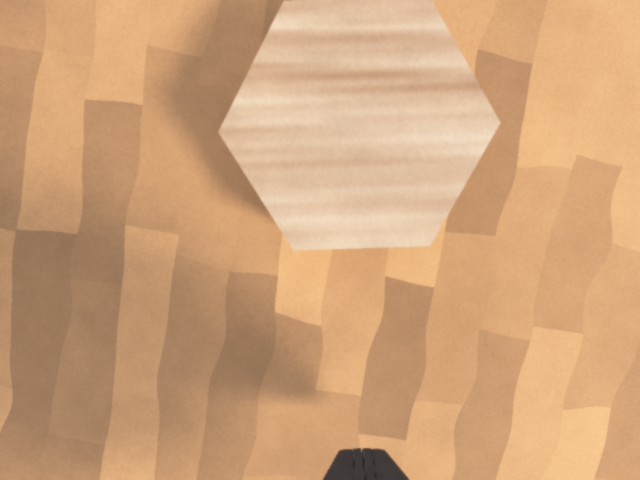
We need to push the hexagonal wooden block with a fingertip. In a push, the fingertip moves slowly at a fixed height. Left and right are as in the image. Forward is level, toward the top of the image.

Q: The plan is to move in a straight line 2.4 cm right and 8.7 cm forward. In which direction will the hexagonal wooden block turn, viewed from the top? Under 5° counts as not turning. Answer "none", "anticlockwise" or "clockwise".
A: anticlockwise

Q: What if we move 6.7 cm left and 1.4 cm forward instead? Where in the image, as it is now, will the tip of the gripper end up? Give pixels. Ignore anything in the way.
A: [108, 404]
